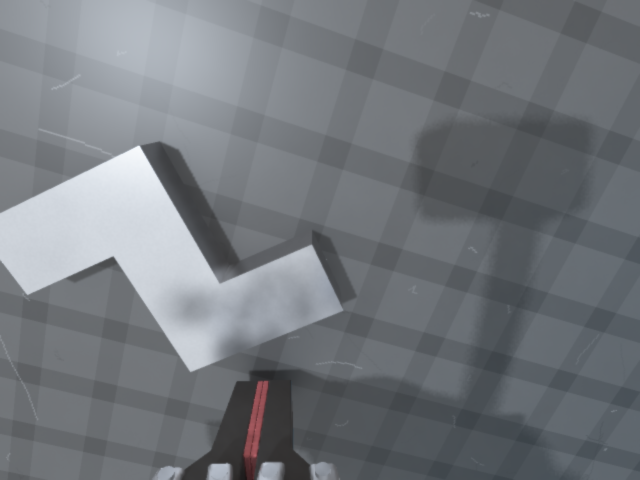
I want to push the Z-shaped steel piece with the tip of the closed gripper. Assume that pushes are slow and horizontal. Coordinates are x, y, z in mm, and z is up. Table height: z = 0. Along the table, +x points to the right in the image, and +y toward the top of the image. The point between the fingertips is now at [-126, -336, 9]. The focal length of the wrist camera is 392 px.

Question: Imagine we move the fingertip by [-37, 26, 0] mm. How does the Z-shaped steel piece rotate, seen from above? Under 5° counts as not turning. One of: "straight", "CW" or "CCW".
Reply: CW

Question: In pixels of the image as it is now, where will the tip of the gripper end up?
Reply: [163, 345]

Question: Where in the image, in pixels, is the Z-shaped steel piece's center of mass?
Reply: [175, 260]

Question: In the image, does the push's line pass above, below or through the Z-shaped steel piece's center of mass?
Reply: Below it
